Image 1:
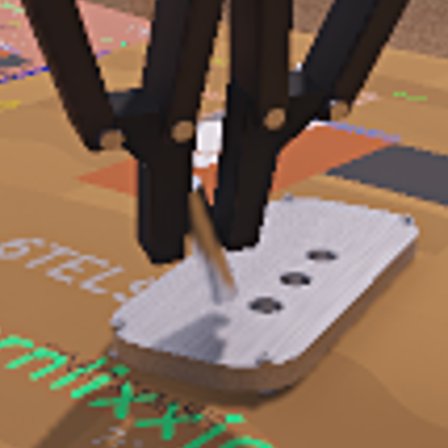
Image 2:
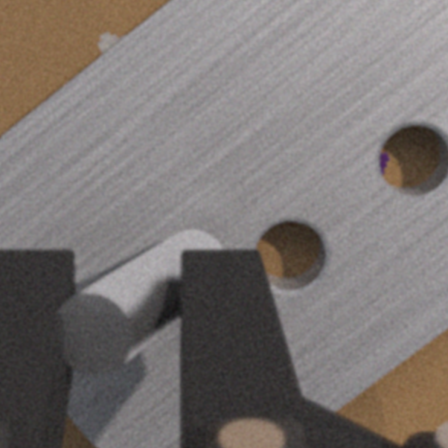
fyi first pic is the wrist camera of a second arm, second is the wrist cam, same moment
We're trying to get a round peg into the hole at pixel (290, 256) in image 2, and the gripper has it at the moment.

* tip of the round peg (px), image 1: [223, 295]
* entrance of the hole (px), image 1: [265, 305]
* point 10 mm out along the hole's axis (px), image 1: [266, 266]
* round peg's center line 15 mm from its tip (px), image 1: [205, 241]
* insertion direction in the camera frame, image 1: [0.00, 0.84, 0.54]
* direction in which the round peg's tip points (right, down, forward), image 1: [0.27, 0.73, 0.62]
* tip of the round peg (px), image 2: [194, 263]
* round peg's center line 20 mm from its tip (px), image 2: [131, 306]
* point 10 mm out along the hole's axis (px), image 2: [298, 276]
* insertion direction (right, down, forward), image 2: [0.00, -0.19, 0.98]
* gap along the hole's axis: 5 mm
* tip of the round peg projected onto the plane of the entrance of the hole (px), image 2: [193, 254]
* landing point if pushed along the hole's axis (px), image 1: [223, 312]
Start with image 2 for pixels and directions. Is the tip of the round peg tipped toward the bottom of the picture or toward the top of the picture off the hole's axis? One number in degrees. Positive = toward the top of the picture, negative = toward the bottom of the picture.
0
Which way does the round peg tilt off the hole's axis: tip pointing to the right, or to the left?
right
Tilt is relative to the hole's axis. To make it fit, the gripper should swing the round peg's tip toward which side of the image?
Left
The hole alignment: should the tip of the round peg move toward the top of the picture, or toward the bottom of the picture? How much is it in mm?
0 mm
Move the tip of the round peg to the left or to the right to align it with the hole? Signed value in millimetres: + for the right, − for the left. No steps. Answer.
+11
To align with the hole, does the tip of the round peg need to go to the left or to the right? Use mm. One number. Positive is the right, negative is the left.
+11
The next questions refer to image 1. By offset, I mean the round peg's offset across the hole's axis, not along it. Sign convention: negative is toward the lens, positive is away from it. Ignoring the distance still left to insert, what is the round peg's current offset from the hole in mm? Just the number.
-4
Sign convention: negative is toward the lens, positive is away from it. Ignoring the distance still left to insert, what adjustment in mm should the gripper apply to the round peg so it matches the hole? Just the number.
4
